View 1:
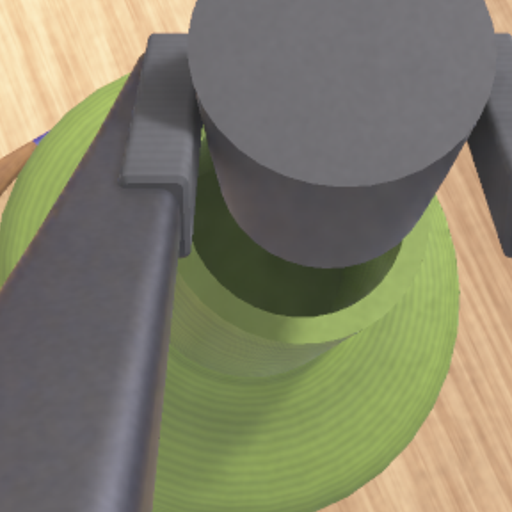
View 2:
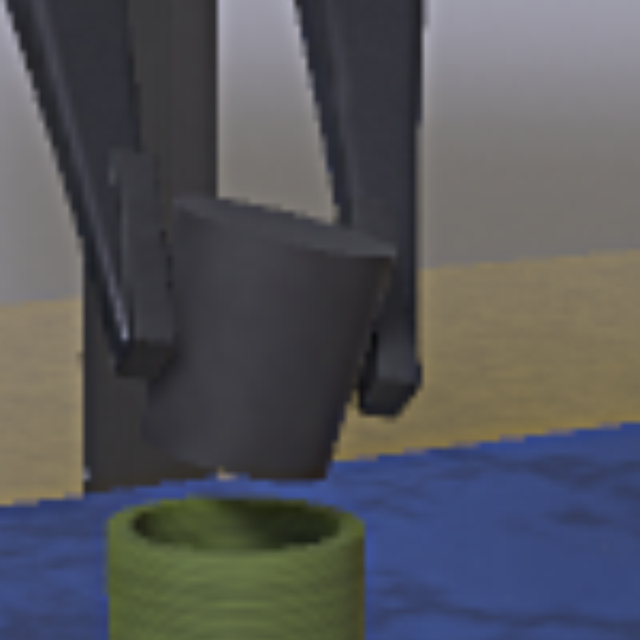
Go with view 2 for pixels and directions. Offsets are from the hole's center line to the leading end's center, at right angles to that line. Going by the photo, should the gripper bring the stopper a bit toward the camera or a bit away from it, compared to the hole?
A bit away from the camera, 2.1 mm.
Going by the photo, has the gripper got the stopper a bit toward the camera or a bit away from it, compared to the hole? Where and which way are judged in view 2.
A bit toward the camera, 2.1 mm.
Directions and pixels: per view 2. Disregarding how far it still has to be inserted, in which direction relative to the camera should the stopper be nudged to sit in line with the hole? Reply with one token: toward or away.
away
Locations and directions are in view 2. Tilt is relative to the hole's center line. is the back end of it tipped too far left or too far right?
right
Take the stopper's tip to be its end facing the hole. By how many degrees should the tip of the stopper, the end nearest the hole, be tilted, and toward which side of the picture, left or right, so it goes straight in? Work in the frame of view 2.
12° to the right
